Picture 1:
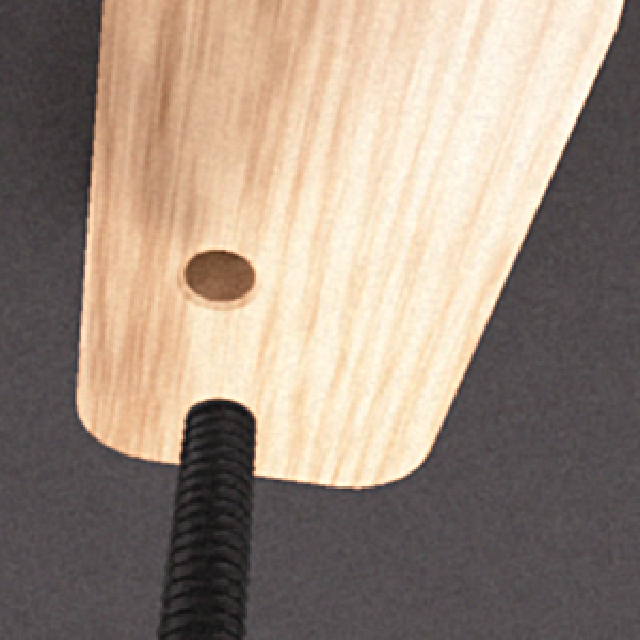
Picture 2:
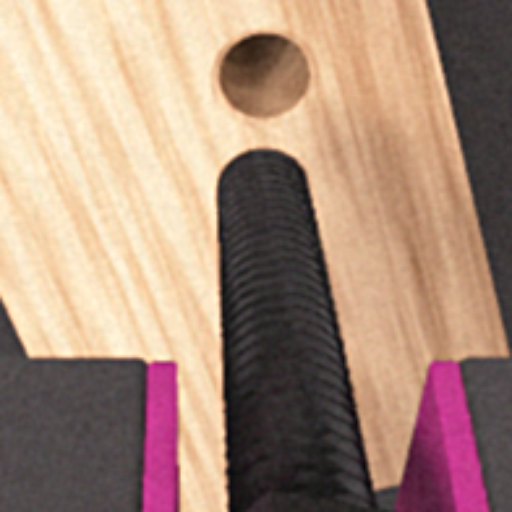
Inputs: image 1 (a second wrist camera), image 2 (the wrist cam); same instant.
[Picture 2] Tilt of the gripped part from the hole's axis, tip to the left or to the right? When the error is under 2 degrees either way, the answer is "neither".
neither
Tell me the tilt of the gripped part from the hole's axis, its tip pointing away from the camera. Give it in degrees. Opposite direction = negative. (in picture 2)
0
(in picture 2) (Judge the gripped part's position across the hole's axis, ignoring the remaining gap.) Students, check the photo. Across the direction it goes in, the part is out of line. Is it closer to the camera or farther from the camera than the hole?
Farther
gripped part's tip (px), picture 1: (221, 419)
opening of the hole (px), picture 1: (219, 281)
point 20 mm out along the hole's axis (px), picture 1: (204, 412)
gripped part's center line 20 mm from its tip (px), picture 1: (203, 607)
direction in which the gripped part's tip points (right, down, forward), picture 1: [0.06, -0.57, 0.82]
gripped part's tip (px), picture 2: (262, 188)
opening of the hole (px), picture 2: (264, 79)
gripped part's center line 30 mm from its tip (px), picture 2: (290, 414)
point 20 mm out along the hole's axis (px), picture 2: (278, 165)
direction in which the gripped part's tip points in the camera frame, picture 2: [0.00, -0.44, 0.90]
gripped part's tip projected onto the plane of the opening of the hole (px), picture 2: (250, 93)
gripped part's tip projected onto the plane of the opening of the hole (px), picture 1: (234, 277)
